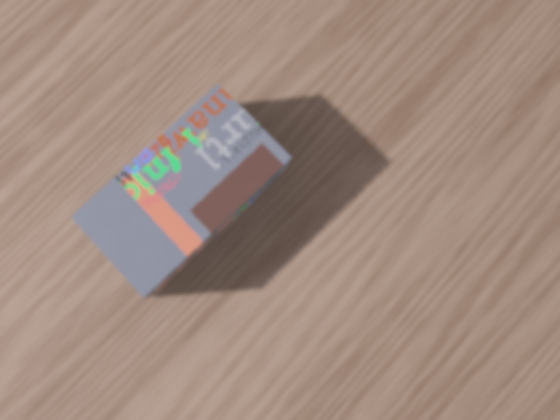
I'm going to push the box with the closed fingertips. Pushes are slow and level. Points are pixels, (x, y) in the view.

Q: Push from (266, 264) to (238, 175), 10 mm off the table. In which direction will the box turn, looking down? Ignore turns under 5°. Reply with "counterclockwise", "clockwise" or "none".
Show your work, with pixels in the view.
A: In the view, it goes mostly up.
The center of mass is at (184, 192).
The push's line passes right of the center of mass.
Pushing up, right of the center of mass, turns it counterclockwise.
Answer: counterclockwise
